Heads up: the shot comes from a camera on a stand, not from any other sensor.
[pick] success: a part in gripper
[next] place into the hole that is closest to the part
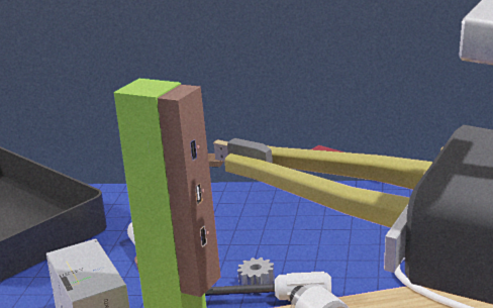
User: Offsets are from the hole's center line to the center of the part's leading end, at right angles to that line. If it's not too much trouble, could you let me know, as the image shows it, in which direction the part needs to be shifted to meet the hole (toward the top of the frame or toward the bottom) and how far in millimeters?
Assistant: Toward the bottom of the frame, 2.3 mm
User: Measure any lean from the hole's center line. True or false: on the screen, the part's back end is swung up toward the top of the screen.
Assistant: False
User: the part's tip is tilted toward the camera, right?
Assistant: no
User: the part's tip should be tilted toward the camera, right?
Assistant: yes
